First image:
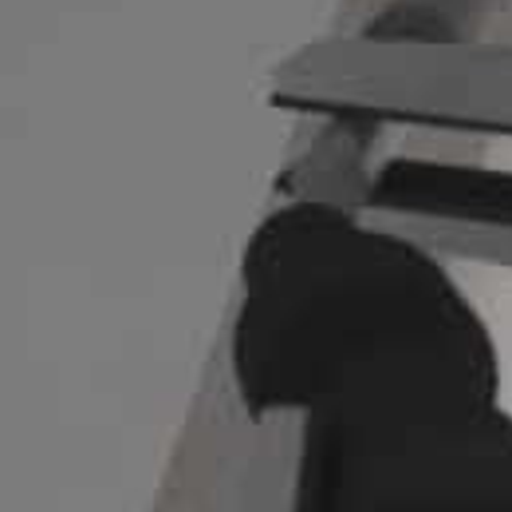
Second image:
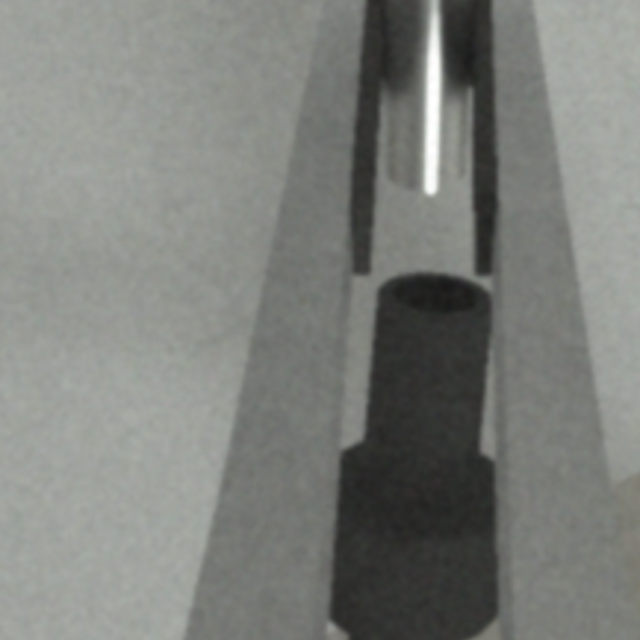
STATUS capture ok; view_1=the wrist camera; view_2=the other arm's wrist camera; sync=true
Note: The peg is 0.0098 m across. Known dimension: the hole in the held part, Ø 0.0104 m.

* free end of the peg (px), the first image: x=328, y=185
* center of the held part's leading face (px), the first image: x=305, y=263
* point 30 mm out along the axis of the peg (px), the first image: x=264, y=287
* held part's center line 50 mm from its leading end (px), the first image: x=413, y=455
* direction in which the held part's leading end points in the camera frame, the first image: [-0.30, -0.35, 0.89]
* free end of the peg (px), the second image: x=425, y=161
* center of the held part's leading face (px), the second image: x=436, y=294
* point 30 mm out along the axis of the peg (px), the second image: x=420, y=344
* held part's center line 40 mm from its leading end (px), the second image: x=405, y=613
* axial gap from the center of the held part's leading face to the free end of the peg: 19.3 mm
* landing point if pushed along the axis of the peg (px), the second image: x=439, y=173
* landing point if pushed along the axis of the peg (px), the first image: x=343, y=199

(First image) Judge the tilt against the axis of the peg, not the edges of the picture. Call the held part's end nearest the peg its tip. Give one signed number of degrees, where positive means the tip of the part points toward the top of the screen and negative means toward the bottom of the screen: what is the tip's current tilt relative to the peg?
-3

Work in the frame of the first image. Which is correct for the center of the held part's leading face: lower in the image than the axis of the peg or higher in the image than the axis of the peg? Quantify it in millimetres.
lower, 1.8 mm

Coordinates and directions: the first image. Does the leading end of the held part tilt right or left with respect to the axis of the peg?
left

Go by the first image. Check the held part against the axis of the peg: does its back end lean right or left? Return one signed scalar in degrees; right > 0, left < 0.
25

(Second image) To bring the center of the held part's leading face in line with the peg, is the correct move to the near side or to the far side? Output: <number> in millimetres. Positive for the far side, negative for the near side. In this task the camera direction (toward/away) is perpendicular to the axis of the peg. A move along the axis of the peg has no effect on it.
1.8

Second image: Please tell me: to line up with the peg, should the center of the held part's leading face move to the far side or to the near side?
far side
